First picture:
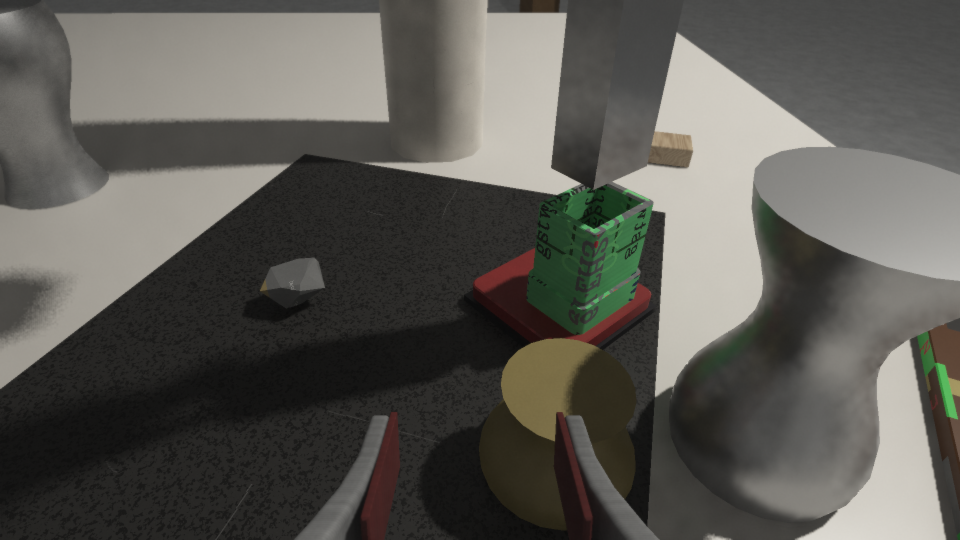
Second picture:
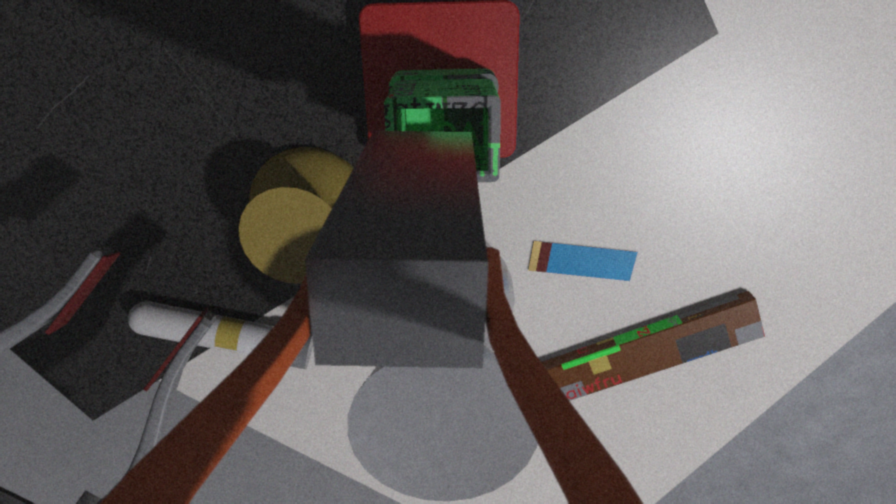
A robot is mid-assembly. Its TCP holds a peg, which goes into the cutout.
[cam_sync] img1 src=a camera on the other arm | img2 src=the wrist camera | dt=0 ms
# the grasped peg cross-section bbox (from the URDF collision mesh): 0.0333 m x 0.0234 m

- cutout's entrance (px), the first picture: [597, 202]
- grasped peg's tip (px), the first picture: [599, 167]
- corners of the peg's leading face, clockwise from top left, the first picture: [550, 168], [604, 147], [646, 166], [593, 189]
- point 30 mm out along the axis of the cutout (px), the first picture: [608, 140]
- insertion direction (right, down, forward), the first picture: [-0.01, 0.79, 0.62]
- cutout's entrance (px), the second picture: [443, 141]
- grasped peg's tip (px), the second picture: [422, 164]
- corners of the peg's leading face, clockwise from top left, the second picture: [373, 130], [471, 132], [469, 197], [375, 195]
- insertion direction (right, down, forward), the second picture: [0.01, -0.42, 0.91]
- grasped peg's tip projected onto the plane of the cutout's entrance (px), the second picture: [424, 148]
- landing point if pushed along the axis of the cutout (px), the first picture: [591, 210]
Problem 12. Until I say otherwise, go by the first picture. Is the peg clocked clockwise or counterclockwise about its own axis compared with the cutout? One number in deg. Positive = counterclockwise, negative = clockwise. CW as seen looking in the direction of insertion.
-2
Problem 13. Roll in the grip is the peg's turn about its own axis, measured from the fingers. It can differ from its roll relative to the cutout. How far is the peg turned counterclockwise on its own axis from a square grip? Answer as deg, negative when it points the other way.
0
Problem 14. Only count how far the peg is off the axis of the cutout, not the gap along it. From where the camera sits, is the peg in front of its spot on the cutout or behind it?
in front
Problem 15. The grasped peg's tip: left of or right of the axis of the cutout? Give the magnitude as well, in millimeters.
1.8 mm left
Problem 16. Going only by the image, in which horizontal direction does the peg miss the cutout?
Leftward
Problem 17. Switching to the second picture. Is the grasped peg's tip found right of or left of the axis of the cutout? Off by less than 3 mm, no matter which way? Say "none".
left
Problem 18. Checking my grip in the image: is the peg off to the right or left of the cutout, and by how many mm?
Left, 7.0 mm
